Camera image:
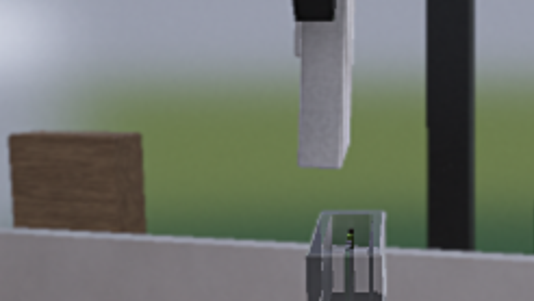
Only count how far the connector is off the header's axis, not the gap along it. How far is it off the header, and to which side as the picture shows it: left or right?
3 mm to the left
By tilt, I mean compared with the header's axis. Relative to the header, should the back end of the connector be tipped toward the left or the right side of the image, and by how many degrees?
Toward the left side, 3 degrees
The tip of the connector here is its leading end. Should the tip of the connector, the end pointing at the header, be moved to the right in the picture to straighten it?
Yes
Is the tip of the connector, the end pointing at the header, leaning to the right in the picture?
No
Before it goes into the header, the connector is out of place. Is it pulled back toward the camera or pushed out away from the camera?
Pulled back
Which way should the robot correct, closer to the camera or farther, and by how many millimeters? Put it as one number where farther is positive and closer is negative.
+4 mm
